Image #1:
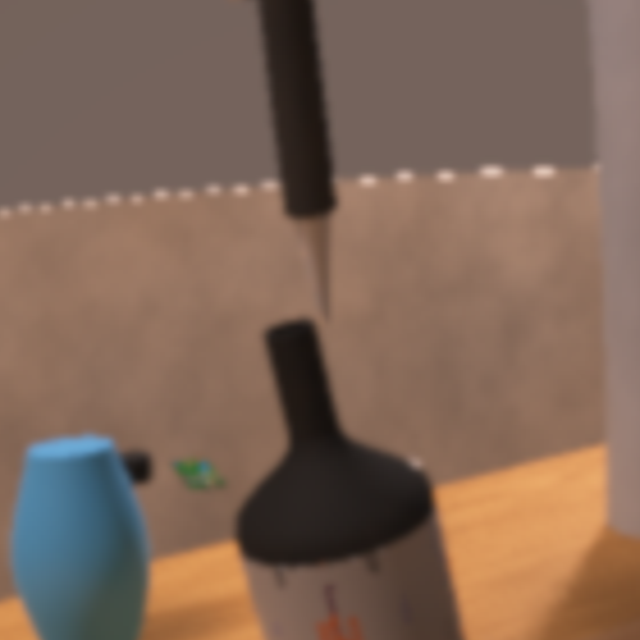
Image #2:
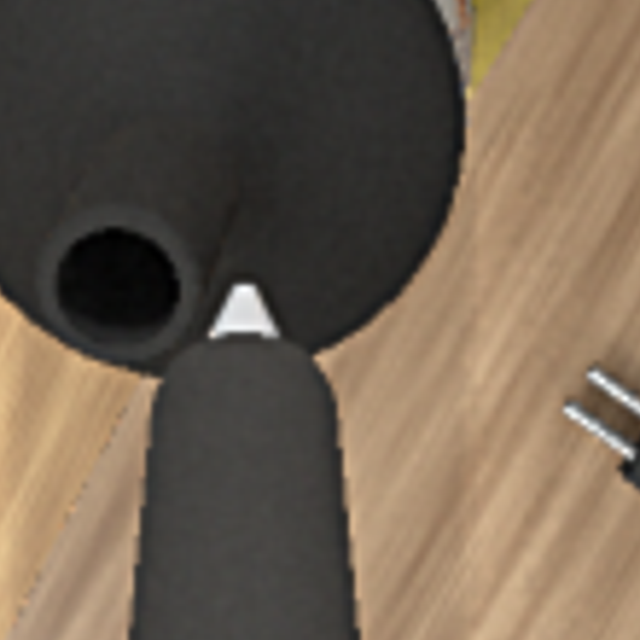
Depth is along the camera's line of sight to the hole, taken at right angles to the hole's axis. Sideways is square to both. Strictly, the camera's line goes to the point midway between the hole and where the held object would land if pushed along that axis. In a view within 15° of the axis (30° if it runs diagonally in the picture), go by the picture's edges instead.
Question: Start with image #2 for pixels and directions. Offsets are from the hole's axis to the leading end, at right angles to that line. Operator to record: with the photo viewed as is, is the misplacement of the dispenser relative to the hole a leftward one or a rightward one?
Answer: Rightward

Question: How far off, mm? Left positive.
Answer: -9.3 mm

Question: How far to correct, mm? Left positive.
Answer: 9.3 mm

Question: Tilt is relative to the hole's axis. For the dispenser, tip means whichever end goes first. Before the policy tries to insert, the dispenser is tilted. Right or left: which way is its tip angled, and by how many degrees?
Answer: Left, 5 degrees

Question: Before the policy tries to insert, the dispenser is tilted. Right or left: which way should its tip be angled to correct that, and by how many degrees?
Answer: Right, 5 degrees

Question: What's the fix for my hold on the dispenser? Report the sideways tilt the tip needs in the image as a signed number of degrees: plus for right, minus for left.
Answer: 5°

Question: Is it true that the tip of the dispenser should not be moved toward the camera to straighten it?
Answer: No

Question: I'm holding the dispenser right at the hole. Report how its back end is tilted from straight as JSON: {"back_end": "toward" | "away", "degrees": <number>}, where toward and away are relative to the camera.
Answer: {"back_end": "toward", "degrees": 3}
